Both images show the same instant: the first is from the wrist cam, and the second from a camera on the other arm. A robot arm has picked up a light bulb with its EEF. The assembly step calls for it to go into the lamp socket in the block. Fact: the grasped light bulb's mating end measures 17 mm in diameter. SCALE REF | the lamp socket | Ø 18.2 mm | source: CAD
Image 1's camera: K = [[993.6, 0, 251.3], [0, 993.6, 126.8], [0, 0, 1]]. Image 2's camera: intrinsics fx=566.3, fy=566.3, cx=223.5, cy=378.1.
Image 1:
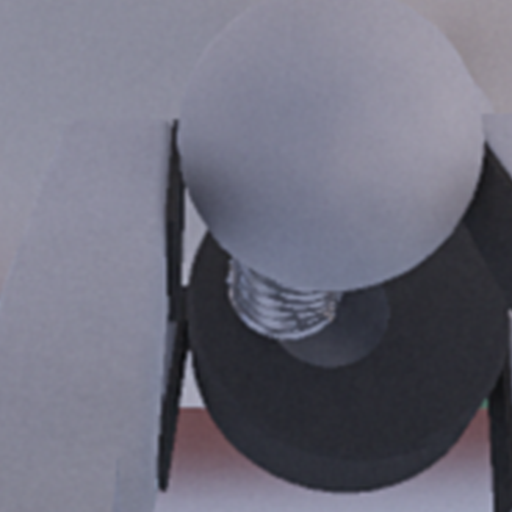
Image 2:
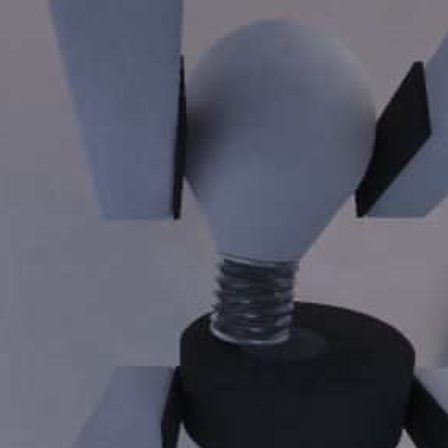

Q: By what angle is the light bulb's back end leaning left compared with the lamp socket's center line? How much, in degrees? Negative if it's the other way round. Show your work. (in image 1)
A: Leading end at (283, 290)
50 mm back along its center line: (348, 72)
If it were straight, that would be at (306, 88)
The difference has a component of 37.9 px right
At about 9.29 px/mm, that's 37.9 / 9.29 = 4.1 mm
Its back end leans asin(4.1 / 50) = 5° that way, so its leading end points left
Answer: -5
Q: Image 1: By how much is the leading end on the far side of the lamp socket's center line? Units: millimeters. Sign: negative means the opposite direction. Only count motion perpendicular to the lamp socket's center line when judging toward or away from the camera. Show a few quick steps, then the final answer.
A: Image 1: leading end at (283, 290), lamp socket at (327, 307)
Image 2: leading end at (248, 333), lamp socket at (281, 341)
Let g be the gap along the axis, d the offset away from image 1's camera, and s the offset to the right in image 1
s ≈ -6.9 mm
In image 1 it looks 1.1 mm out along the axis: 0.42 g + 0.91 d + 0.05 s = 1.1
In image 2 it looks 1.2 mm out along the axis: 0.92 g + 0.39 d + 0.01 s = 1.2
Solving: g = 0.9 mm, d = 1.2 mm
Answer: +1.2
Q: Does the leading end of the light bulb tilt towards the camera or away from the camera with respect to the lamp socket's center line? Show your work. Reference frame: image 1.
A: If it were straight, the light bulb would be seen about 25° from end-on
It's seen about 29° from end-on
Its back end leans 29 - 25 = 4° away from the camera, so its leading end points towards the camera
Answer: Towards
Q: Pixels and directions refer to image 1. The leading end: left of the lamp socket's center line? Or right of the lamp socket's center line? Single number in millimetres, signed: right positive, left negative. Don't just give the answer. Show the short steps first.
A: Leading end at (283, 290), lamp socket at (327, 307)
Gap along the axis ≈ 1.0 mm
Pushed straight in, it lands at (282, 292)
Its miss has a component of 46.3 px left
Scale that way ≈ 6.75 px/mm
Offset = 46.3 / 6.75 = 6.9 mm
Answer: -6.9
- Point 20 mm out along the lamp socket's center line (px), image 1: (340, 244)
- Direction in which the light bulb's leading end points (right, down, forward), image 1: [-0.12, 0.60, 0.79]
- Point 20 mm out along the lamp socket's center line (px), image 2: (288, 244)
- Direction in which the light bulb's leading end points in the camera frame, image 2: [-0.10, 0.91, 0.39]
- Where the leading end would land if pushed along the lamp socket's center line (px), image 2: (248, 338)
